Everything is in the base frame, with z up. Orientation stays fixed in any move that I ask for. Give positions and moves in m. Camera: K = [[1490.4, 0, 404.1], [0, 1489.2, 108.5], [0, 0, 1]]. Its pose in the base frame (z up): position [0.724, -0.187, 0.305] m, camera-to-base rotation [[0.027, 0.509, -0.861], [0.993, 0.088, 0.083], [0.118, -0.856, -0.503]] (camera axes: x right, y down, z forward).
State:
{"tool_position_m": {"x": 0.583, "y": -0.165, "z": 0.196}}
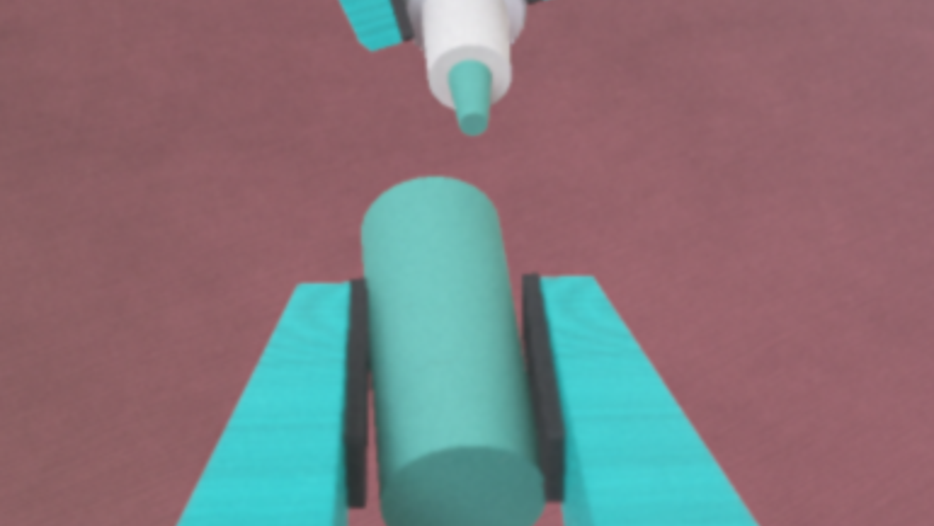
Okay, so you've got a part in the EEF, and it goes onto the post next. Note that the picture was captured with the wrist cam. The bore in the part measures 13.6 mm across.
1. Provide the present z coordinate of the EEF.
0.196

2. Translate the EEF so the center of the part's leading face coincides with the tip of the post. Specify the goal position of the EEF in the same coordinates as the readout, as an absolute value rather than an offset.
{"x": 0.562, "y": -0.159, "z": 0.199}
